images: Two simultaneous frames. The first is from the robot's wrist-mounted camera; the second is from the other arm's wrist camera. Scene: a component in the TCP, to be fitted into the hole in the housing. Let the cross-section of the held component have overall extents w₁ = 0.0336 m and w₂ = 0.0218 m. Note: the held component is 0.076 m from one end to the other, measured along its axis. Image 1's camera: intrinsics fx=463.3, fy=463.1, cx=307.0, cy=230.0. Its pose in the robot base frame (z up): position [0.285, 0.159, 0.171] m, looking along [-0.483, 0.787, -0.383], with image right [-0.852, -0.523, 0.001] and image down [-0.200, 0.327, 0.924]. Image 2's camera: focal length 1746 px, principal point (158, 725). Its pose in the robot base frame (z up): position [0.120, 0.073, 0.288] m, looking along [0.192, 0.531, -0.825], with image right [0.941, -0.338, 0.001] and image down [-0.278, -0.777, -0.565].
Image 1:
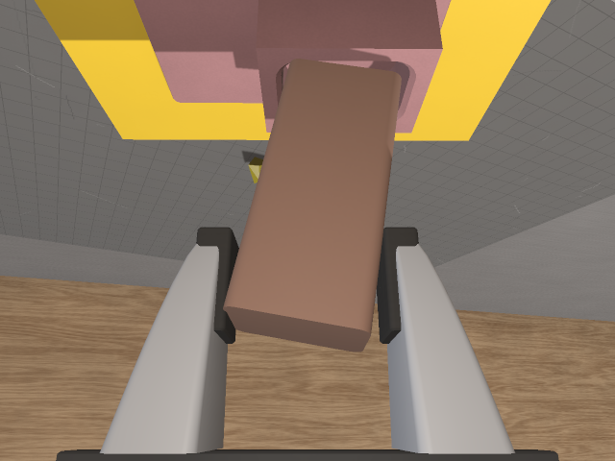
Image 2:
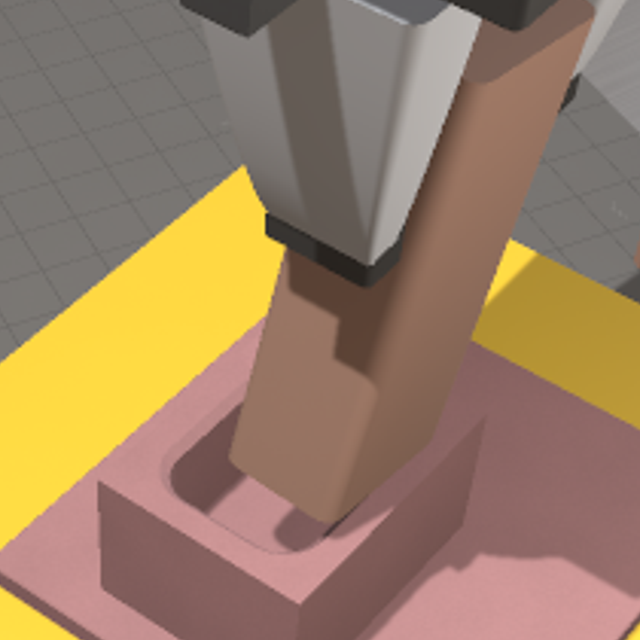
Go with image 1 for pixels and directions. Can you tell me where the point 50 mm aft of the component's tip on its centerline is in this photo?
(315, 233)

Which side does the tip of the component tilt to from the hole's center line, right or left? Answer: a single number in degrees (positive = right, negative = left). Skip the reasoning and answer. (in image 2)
-9

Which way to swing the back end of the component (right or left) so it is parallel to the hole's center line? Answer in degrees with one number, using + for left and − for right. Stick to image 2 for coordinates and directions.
9

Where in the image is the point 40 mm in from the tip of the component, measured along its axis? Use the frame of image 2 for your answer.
(399, 242)

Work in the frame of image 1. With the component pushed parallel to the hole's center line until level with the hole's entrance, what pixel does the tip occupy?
(342, 82)

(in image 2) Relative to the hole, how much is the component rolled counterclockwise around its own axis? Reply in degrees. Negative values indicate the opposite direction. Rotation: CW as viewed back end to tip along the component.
1

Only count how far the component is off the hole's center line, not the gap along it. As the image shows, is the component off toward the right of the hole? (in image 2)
Yes

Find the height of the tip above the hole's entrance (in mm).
3.8 mm

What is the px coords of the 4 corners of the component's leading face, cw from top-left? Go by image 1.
(288, 57), (403, 72), (390, 122), (290, 108)

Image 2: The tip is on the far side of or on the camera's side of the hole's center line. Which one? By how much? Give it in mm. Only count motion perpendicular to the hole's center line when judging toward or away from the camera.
Camera's side, 2.8 mm

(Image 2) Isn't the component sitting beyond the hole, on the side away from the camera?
No

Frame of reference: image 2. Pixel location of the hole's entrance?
(295, 446)

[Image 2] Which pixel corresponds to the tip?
(332, 446)

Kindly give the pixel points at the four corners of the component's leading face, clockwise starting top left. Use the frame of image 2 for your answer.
(220, 457), (335, 370), (439, 435), (329, 528)

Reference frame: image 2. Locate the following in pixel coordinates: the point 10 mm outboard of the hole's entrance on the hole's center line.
(299, 403)

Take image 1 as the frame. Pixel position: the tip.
(342, 91)

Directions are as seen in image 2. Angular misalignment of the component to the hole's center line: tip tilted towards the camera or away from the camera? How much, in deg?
Towards, 7°

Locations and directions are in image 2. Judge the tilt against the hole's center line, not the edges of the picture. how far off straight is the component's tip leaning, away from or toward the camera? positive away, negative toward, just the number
-7°

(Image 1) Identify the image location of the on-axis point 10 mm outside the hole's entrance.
(344, 121)

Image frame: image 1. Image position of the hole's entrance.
(343, 96)

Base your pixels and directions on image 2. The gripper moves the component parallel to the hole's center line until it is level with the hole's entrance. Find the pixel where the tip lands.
(330, 461)

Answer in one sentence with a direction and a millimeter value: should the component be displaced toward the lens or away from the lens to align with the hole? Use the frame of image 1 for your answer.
It should be displaced 6.8 mm away from the lens.

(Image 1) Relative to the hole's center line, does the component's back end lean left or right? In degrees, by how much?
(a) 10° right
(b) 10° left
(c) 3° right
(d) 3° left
b

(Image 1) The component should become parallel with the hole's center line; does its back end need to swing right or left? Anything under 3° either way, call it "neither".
Right

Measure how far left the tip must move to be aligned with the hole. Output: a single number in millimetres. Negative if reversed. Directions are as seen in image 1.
-0.2
